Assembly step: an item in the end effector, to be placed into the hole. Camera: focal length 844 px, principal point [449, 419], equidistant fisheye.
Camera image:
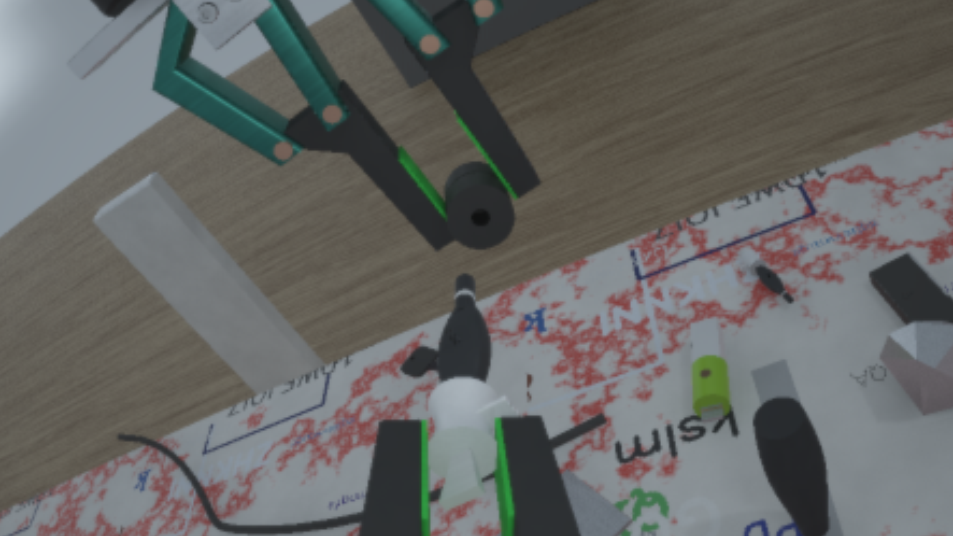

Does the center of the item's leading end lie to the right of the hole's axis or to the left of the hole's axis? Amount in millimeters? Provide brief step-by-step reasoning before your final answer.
Tip at [465, 281], hole at [480, 217]
Gap along the axis ≈ 25.8 mm
Pushed straight in, it lands at [460, 240]
Its miss has a component of 23.4 px to the left
Scale that way ≈ 4.14 px/mm
Offset = 23.4 / 4.14 = 5.7 mm
Answer: left, 5.7 mm
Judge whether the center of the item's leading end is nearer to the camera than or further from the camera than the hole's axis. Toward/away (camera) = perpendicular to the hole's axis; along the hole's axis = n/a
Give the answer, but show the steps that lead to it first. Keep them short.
Tip at [465, 281], hole at [480, 217]
Gap along the axis ≈ 25.8 mm
Pushed straight in, it lands at [460, 240]
Its miss has a component of 19.9 px further from the camera
Scale that way ≈ 3.88 px/mm
Offset = 19.9 / 3.88 = 5.1 mm
Answer: further
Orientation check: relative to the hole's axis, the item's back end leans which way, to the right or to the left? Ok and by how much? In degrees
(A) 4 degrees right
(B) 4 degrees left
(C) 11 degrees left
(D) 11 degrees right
B
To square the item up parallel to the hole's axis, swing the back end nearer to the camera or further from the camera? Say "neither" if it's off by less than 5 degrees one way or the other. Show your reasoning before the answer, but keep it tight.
Tip at [465, 281]
50 mm back along its center line: [462, 437]
If it were straight, that would be at [478, 400]
The difference has a component of 37.0 px further from the camera
At about 5.11 px/mm, that's 37.0 / 5.11 = 7.2 mm
Its back end leans asin(7.2 / 50) = 8° that way, so its tip points nearer to the camera
Answer: nearer
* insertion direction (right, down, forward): [-0.03, -0.53, 0.85]
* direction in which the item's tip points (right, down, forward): [0.02, -0.65, 0.76]
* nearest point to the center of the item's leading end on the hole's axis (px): [488, 255]
